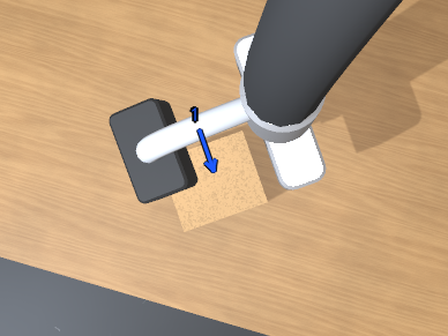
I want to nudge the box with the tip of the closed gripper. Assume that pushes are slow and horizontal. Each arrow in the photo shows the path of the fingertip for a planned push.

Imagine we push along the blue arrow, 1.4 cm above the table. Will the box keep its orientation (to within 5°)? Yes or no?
Yes
